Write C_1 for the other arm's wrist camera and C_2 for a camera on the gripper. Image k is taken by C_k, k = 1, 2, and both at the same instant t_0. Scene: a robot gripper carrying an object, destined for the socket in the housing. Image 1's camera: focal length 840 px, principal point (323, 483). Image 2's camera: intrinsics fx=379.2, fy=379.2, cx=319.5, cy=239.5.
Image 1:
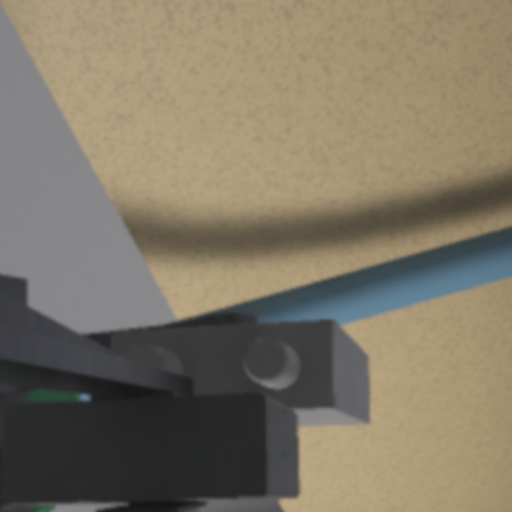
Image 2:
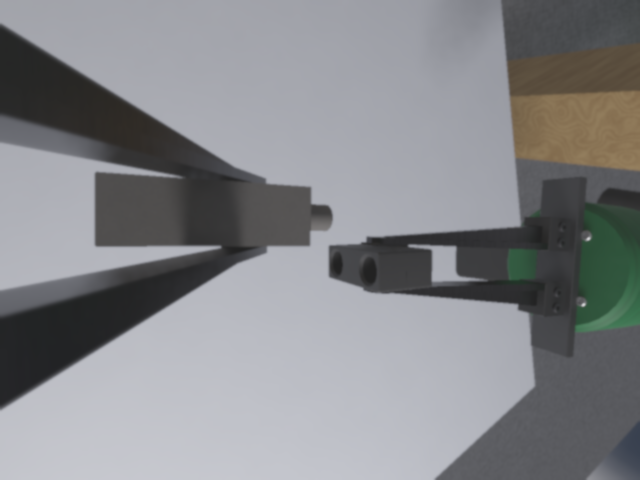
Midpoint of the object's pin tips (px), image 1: (202, 362)
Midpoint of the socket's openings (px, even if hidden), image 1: (186, 458)
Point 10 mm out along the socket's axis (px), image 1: (203, 461)
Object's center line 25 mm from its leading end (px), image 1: (240, 377)
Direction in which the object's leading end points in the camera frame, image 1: [-0.18, 0.02, -0.98]
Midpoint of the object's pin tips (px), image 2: (313, 218)
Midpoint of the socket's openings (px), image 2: (350, 266)
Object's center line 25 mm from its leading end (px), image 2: (245, 216)
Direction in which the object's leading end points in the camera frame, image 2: [0.91, 0.01, 0.42]
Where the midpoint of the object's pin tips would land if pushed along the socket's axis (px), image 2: (352, 218)
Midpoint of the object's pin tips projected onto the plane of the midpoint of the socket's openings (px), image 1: (173, 346)
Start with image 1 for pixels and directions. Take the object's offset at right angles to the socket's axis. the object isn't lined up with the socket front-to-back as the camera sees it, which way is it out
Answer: back, away from the camera
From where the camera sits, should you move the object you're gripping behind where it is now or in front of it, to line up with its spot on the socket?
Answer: In front
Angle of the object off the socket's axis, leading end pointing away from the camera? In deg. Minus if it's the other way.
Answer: 1
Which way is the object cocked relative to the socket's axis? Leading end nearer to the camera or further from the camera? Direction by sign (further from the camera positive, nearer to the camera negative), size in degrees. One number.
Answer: 1
